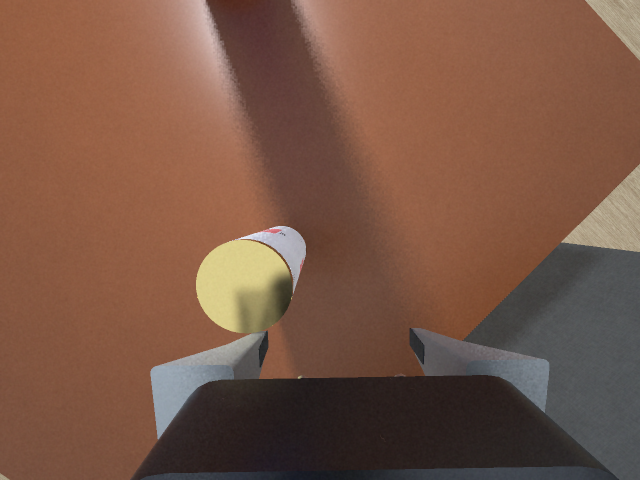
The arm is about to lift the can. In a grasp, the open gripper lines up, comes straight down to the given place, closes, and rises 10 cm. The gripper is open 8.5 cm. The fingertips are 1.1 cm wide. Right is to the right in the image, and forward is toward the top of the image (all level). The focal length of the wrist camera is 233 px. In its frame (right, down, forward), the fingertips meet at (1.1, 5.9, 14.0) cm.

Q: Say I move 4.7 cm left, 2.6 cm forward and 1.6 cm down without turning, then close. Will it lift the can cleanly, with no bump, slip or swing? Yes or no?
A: Yes

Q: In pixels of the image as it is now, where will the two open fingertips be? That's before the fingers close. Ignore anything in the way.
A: (201, 287) and (330, 285)

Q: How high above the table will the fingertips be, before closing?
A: 10.9 cm

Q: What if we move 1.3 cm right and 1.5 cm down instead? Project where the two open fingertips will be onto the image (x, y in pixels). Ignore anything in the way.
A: (292, 326) and (420, 324)

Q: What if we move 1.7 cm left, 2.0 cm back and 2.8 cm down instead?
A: (253, 344) and (370, 342)
